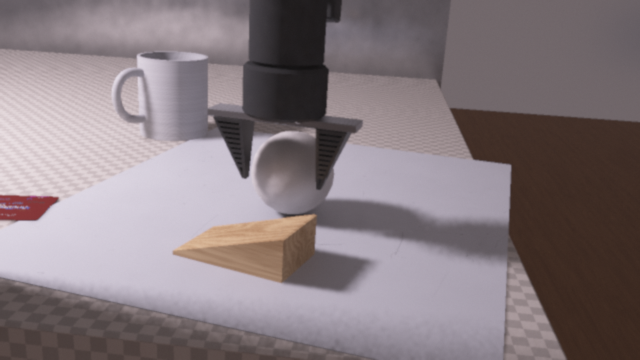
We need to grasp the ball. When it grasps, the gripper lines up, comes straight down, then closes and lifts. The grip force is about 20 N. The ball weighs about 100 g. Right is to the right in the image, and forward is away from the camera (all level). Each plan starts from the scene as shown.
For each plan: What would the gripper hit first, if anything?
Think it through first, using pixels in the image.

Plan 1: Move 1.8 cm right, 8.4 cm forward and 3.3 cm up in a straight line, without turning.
Path of the gripper's tip: (281, 182) to (308, 119)
Height above the table: 3.5 cm to 6.8 cm
After 1.2 cm, a finger hits the ball at (253, 167).
Answer: The ball

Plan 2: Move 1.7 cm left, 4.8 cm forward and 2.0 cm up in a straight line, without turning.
Path of the gripper's tip: (281, 182) to (266, 141)
Height above the table: 3.5 cm to 5.5 cm
After 0.9 cm, a finger hits the ball at (315, 179).
Answer: The ball
